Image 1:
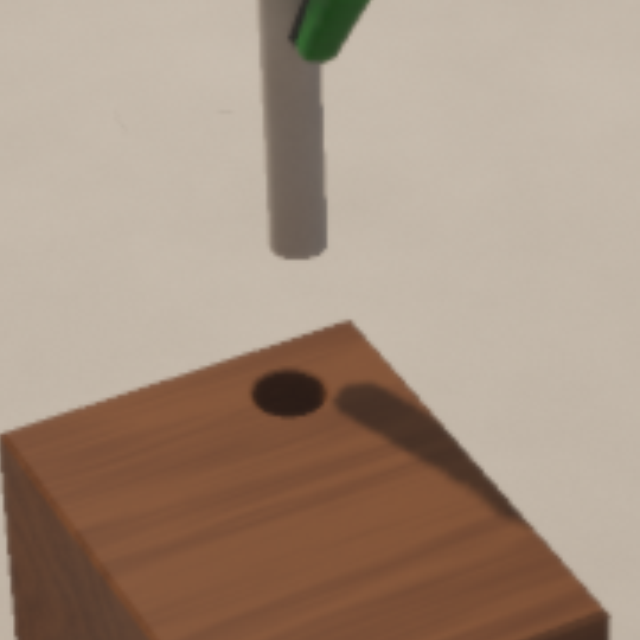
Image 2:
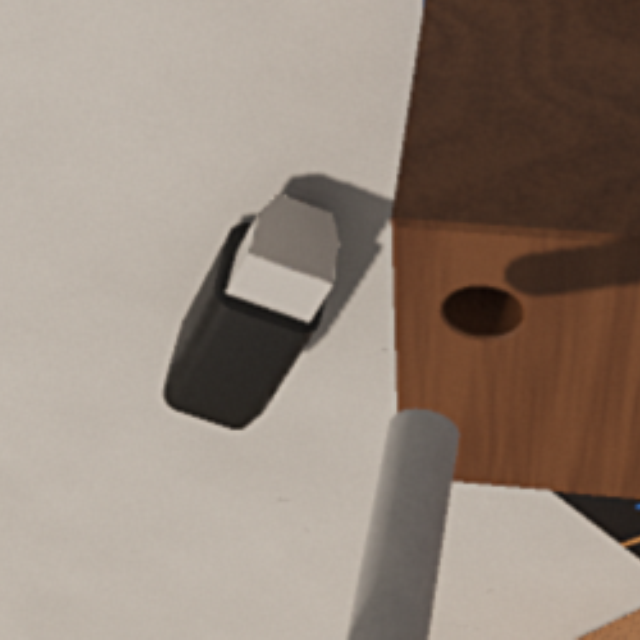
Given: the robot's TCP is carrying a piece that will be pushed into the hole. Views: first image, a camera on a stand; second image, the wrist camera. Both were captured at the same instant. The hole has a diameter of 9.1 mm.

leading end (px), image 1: (298, 243)
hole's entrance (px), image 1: (289, 392)
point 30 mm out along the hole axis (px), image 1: (285, 193)
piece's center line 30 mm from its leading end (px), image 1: (289, 28)
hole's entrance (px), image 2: (483, 313)
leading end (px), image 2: (423, 430)
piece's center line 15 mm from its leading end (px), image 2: (398, 574)
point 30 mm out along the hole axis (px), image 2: (463, 572)
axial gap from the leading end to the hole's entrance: 0.0181 m
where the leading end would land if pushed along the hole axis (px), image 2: (439, 286)
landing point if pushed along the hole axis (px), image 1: (300, 361)

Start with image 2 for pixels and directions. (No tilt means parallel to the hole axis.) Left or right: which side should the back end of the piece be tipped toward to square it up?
Right

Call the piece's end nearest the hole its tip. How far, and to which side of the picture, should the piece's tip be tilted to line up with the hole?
3° to the left

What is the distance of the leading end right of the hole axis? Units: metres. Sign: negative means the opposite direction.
-0.0051

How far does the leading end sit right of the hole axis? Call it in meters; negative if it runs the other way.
-0.0051

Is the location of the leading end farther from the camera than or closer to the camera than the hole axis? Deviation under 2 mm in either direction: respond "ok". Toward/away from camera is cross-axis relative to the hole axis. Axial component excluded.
closer

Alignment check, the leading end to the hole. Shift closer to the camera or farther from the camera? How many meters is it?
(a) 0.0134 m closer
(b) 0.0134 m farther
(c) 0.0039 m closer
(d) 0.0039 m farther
d

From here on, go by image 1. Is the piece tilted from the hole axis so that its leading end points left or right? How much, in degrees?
right, 1 deg
